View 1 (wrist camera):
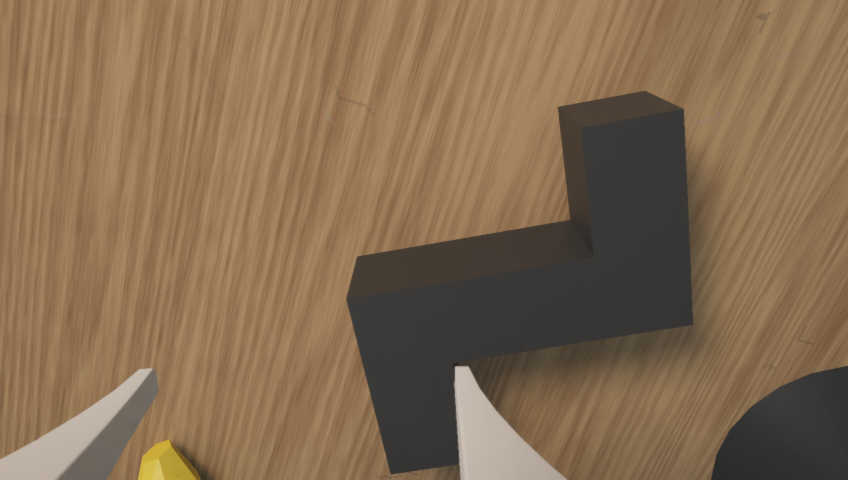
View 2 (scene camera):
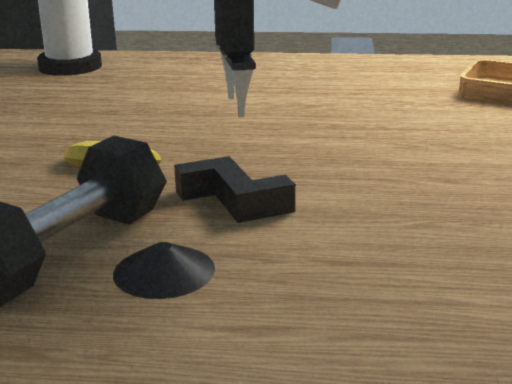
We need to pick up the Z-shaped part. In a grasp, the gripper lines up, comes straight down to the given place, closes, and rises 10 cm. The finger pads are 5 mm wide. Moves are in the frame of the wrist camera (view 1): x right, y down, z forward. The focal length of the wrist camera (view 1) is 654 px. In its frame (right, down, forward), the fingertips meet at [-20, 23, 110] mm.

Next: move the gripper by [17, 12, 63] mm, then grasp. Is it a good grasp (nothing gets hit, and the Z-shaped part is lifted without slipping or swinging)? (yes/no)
yes

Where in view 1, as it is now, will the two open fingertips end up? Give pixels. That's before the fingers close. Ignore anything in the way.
[316, 372] and [506, 371]

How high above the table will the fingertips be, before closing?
17 mm

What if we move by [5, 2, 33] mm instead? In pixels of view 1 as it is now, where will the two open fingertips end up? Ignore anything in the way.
[240, 354] and [468, 352]
